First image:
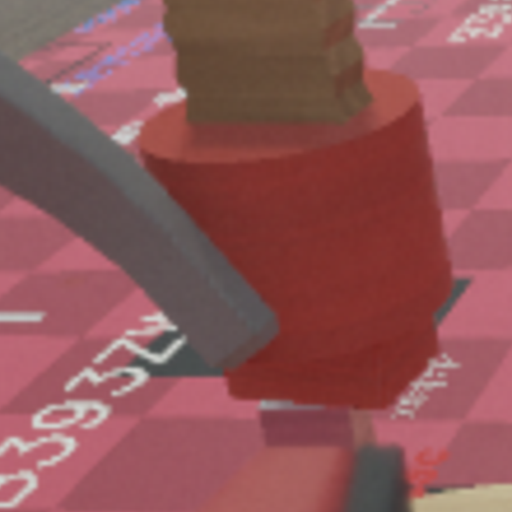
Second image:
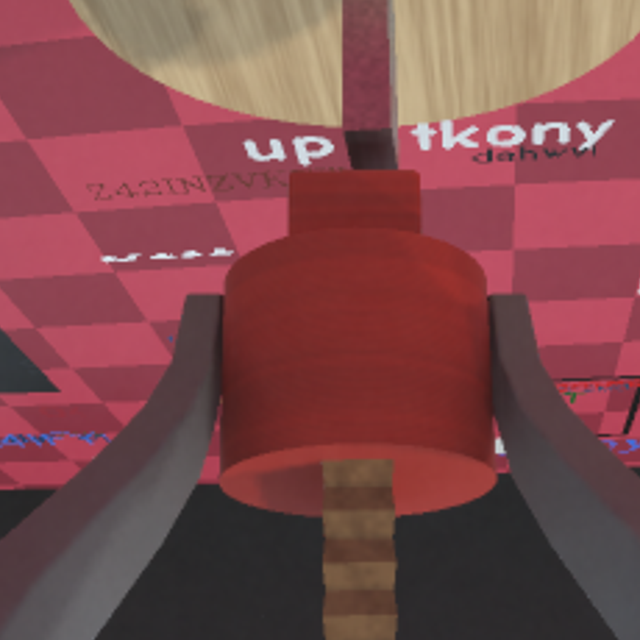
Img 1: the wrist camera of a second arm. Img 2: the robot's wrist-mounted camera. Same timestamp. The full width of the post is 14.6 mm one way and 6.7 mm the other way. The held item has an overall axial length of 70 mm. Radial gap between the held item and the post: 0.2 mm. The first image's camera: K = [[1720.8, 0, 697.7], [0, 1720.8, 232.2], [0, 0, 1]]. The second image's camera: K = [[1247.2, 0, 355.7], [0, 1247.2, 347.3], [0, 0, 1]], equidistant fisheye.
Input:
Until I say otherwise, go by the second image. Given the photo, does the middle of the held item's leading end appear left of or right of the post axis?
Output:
left
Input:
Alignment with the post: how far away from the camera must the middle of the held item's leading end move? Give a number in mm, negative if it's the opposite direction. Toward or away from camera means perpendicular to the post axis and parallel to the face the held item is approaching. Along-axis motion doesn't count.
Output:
-6.9
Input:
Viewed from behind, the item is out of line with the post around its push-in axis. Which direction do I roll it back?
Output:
Counterclockwise
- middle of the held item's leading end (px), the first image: (336, 375)
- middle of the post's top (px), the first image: (311, 396)
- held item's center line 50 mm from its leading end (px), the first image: (265, 43)
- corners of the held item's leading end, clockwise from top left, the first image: (226, 399), (290, 341), (443, 350), (386, 412)
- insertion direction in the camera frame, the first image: [0.11, 0.91, 0.40]
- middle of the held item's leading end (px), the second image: (354, 212)
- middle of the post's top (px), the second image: (372, 155)
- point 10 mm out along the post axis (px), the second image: (373, 218)
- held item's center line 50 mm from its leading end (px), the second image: (358, 555)
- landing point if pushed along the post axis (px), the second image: (354, 179)
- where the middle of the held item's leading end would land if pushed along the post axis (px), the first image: (343, 408)
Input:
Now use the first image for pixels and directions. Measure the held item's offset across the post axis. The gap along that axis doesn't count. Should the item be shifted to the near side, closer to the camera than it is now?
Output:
No
